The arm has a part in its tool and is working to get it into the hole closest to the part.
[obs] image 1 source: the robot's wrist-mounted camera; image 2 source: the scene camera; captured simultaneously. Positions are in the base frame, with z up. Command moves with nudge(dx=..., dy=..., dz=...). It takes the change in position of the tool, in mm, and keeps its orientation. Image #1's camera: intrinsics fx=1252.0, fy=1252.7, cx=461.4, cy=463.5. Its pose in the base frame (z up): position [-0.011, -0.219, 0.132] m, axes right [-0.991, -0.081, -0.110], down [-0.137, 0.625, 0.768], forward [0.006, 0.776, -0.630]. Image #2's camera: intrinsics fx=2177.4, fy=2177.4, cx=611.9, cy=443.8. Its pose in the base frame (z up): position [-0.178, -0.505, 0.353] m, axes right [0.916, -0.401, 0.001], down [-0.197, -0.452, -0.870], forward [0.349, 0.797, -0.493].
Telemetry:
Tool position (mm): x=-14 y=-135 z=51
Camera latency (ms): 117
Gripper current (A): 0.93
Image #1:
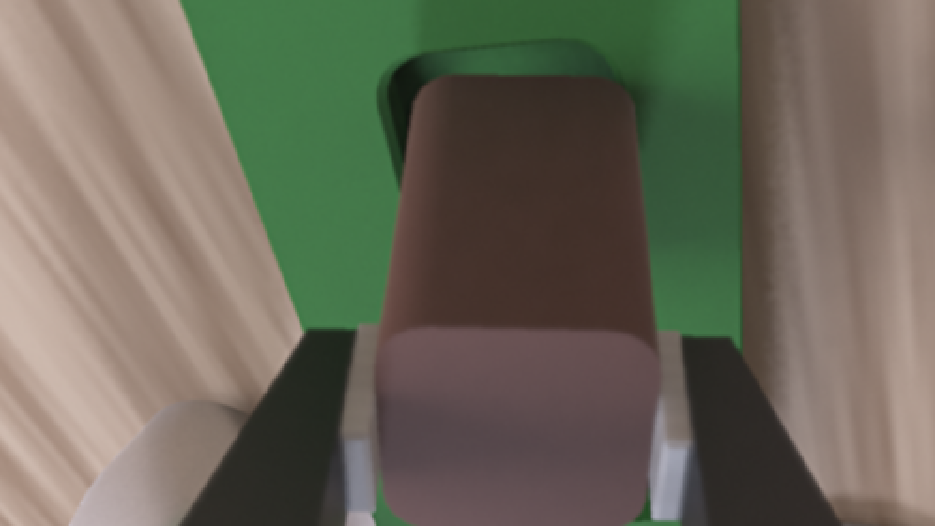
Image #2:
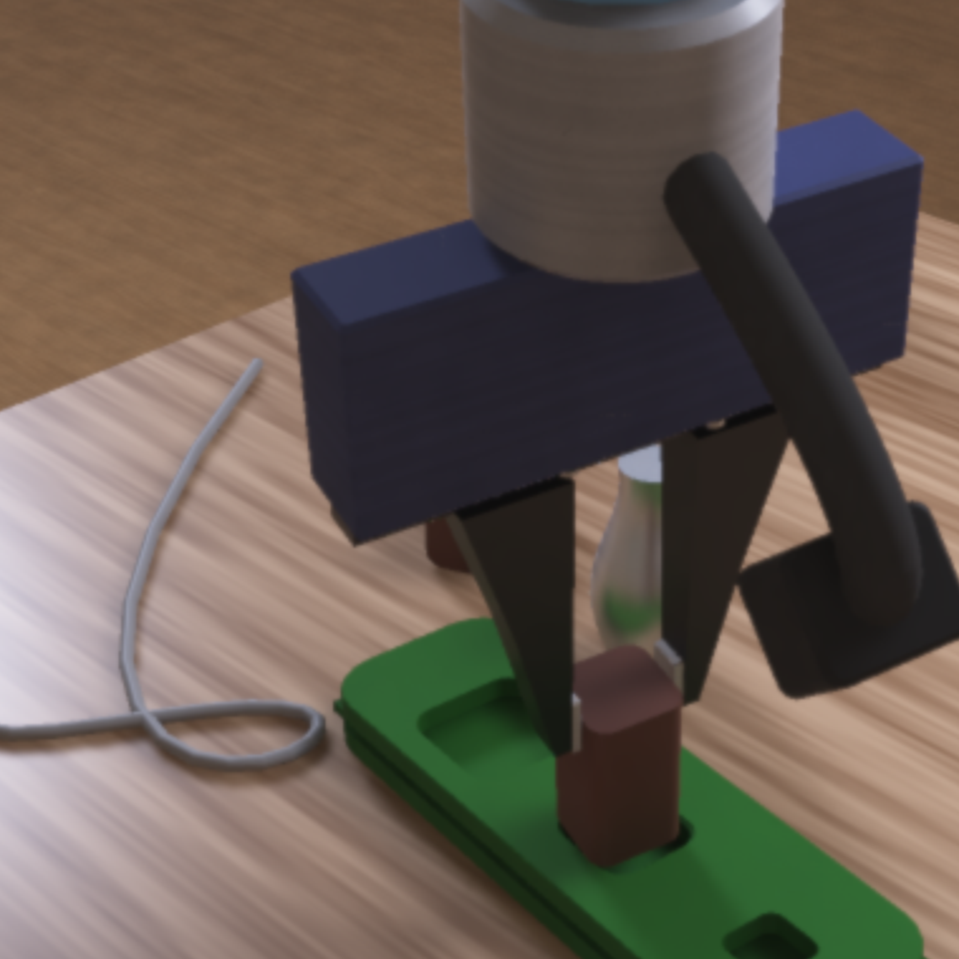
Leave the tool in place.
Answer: nudge(dx=0, dy=0, dz=0)
